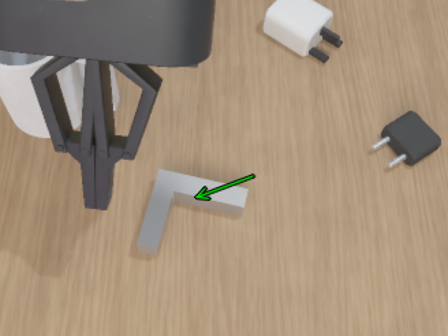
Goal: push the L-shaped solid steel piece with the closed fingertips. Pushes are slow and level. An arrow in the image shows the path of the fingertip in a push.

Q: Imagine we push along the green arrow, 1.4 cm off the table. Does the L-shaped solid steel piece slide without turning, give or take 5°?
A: No
